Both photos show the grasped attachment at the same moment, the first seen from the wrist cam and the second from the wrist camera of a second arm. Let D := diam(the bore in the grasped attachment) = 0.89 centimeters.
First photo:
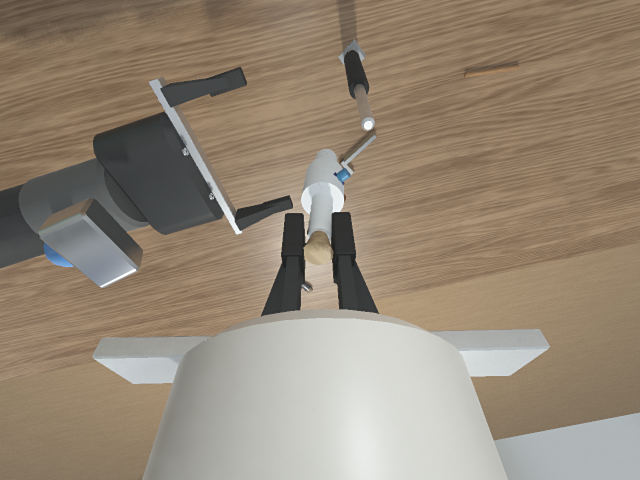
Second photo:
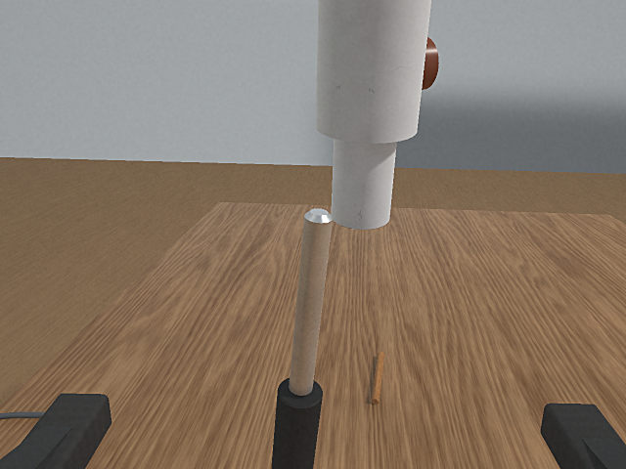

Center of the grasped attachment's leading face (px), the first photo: (326,159)
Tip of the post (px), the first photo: (368,125)
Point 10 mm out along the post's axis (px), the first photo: (370,132)
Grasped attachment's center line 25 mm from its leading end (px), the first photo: (324,178)
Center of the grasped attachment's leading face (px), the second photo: (360,217)
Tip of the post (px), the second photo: (319,211)
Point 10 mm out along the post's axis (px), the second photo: (322,179)
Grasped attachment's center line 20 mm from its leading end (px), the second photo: (365,132)
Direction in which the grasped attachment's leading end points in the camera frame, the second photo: [-0.02, 0.89, 0.46]
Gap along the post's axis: 12.4 mm
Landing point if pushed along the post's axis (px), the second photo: (353,263)
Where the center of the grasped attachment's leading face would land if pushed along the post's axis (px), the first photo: (326,149)
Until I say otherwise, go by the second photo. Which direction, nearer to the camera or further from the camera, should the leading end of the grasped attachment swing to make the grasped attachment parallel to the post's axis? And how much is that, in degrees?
2 degrees nearer
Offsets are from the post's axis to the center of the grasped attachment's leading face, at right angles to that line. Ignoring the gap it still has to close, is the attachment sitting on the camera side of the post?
Yes
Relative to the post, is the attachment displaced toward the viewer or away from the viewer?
Toward the viewer
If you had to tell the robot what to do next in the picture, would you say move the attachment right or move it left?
I'd say move it left.
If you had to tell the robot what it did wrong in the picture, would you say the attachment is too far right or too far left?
I'd say it's too far right.
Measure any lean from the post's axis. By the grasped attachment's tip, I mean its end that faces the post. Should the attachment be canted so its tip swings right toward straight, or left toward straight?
Left
